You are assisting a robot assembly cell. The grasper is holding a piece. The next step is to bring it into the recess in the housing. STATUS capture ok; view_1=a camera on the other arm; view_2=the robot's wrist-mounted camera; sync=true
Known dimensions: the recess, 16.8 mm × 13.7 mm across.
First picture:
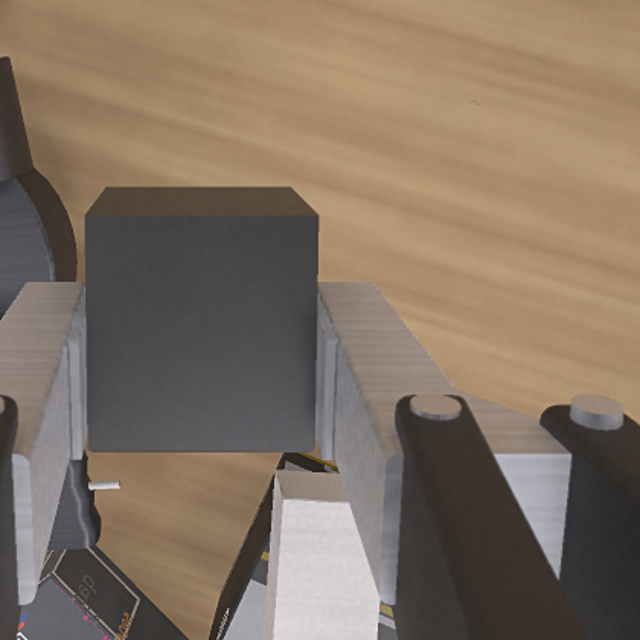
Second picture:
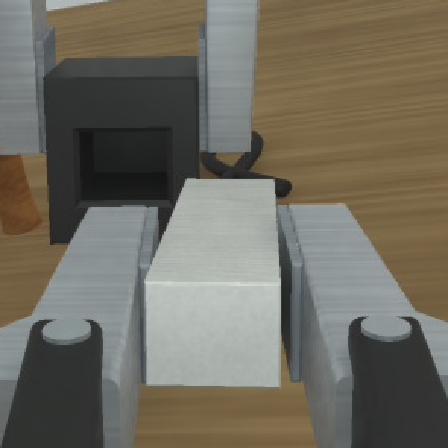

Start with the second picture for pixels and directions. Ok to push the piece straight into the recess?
No. Tilt the piece's back end 4 degrees right and 3 degrees down in the image, pivoting on its leading end. Shift the piece 20.1 mm left and 4.7 mm up in the image. Then slide it straight in.
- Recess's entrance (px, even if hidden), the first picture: [200, 408]
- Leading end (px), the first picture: [329, 486]
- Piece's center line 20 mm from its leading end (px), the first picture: [319, 611]
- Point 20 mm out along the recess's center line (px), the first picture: [199, 536]
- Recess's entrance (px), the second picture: [123, 167]
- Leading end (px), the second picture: [230, 212]
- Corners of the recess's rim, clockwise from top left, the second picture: [78, 133], [166, 132], [167, 201], [81, 202]
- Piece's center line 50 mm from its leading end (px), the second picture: [217, 304]
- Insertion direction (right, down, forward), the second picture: [0.00, -0.19, 0.98]
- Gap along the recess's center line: 14.3 mm
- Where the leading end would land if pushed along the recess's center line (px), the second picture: [228, 191]
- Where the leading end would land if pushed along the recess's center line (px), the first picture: [330, 397]
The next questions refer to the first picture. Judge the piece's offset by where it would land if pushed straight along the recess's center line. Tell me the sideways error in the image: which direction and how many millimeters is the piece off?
Right, 19.6 mm
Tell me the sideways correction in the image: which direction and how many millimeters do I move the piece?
Left, 19.6 mm
